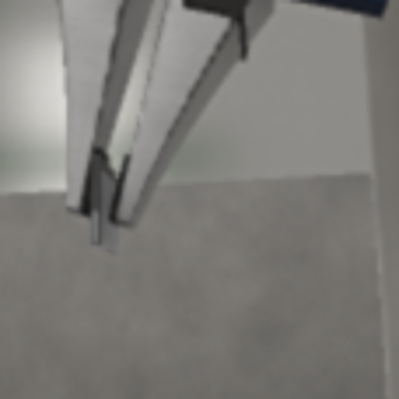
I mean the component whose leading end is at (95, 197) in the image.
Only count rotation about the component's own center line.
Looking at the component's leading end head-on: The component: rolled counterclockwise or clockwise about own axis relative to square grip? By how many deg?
Counterclockwise, 15°
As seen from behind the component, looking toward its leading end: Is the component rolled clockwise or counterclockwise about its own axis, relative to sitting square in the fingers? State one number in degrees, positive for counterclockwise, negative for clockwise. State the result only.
-15
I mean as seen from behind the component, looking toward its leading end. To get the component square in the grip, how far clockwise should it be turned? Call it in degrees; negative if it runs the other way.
-15
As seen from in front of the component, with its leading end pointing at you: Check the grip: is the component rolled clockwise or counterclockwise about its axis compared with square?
Counterclockwise
